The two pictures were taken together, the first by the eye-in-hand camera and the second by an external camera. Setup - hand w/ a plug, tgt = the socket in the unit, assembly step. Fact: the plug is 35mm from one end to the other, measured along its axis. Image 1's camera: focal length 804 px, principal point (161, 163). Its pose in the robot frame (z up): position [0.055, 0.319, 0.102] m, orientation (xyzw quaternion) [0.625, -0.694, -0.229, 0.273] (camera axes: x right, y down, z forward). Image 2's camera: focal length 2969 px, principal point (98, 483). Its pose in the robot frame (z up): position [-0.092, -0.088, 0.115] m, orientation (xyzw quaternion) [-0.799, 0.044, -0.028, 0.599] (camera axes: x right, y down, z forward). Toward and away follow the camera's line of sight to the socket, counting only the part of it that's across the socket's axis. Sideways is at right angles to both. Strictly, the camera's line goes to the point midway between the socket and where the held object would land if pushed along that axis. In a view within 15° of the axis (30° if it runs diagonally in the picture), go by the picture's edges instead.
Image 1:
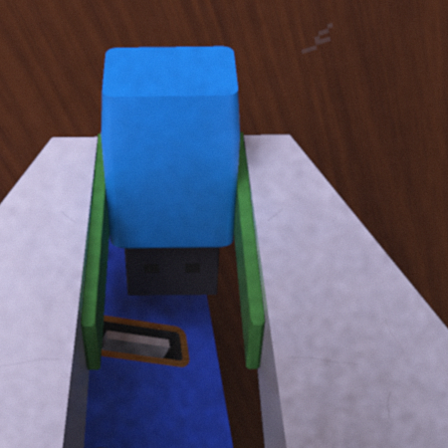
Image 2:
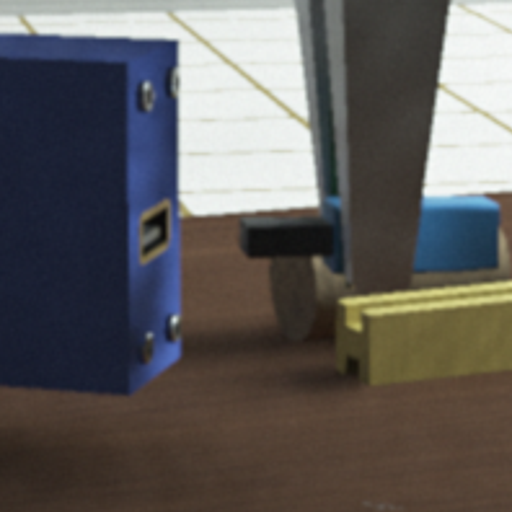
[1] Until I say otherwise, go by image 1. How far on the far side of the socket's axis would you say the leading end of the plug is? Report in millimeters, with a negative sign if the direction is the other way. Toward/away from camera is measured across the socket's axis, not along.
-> 0.2
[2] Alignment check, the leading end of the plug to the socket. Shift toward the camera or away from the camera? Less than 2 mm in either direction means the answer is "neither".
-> neither
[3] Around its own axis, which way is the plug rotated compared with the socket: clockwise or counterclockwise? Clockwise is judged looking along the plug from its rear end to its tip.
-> clockwise
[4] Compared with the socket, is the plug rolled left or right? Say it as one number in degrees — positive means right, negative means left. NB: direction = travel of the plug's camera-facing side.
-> -5.4
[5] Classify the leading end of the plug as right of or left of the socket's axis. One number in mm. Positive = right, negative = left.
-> -0.1
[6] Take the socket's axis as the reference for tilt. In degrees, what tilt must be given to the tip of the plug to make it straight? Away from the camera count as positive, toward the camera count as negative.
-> -10.5°
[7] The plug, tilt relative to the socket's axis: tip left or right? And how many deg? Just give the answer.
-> 18.7° right
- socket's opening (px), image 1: (140, 340)
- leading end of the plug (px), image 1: (172, 283)
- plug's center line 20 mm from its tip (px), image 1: (171, 174)
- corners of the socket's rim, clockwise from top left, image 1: (98, 320), (179, 332), (183, 361), (99, 349)
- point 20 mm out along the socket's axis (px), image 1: (191, 249)
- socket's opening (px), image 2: (154, 231)
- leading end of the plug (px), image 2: (242, 237)
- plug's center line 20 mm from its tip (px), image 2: (384, 234)
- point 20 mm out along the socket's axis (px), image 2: (291, 239)
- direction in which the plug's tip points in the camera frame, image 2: [-1.00, 0.03, -0.05]
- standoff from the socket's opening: 12.9 mm
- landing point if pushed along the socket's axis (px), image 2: (154, 232)
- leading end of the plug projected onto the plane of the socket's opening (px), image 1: (140, 339)
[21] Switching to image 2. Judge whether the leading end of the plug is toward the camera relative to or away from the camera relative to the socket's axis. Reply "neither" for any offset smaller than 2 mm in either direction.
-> neither
